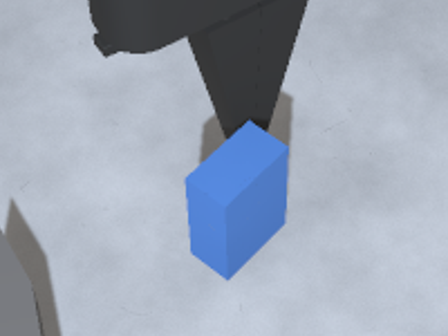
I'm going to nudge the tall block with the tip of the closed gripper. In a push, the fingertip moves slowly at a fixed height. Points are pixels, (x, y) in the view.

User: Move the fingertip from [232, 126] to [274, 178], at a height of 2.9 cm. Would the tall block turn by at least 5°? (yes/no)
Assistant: yes
